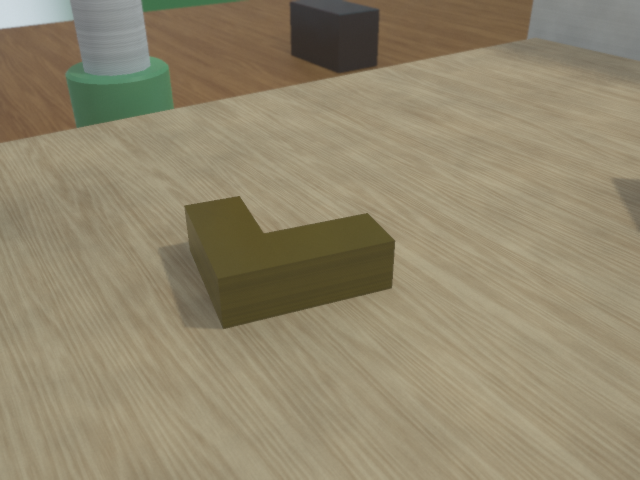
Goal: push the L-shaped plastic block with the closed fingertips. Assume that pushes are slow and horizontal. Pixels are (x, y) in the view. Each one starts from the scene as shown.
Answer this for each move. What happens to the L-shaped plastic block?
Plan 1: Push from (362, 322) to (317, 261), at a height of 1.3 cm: It slides, and turns counterclockwise by about 15° (seen from above).
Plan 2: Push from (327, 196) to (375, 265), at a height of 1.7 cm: It slides, and turns clockwise by about 35° (seen from above).
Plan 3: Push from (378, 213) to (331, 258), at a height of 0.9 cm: It slides, and turns clockwise by about 15° (seen from above).
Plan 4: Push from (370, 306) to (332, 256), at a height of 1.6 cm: It slides, and turns counterclockwise by about 15° (seen from above).
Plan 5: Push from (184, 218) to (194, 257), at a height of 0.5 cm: It slides, and turns counterclockwise by about 15° (seen from above).
